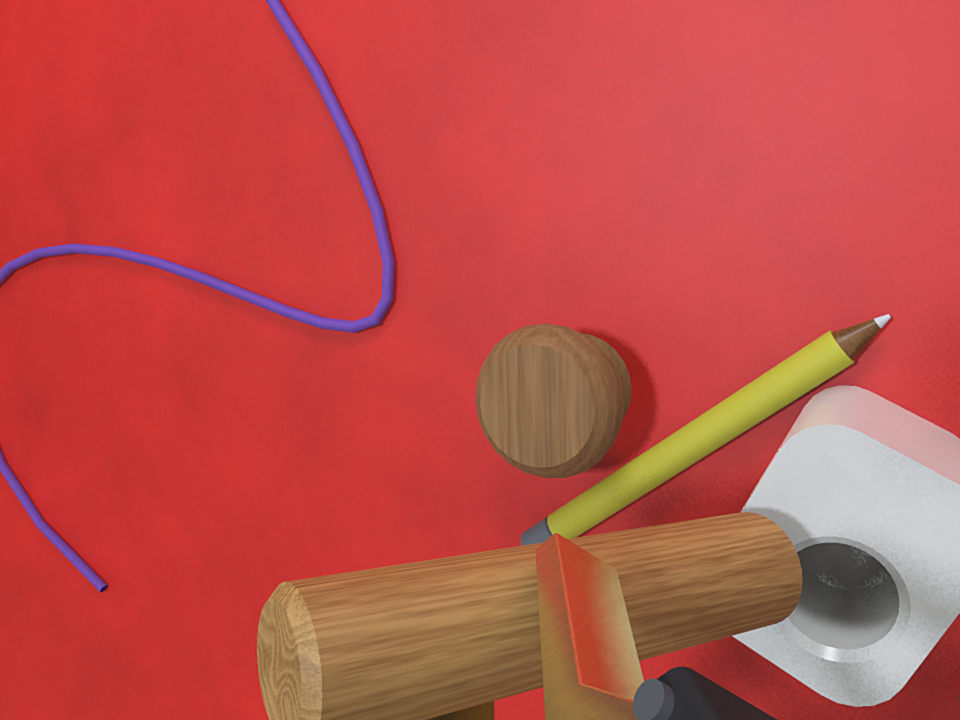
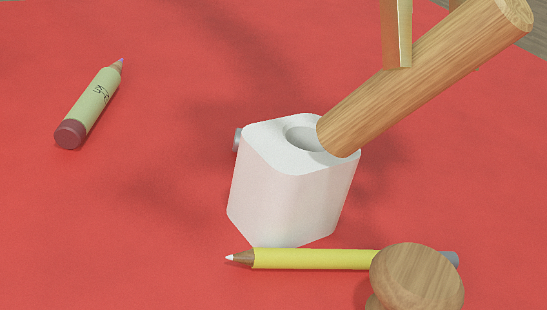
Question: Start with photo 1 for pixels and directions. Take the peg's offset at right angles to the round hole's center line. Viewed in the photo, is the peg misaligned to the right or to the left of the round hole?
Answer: Left
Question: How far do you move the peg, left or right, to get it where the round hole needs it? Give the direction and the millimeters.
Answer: 16 mm right
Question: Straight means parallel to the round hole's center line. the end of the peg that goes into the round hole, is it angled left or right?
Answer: right
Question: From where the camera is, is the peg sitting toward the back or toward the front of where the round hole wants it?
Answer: front
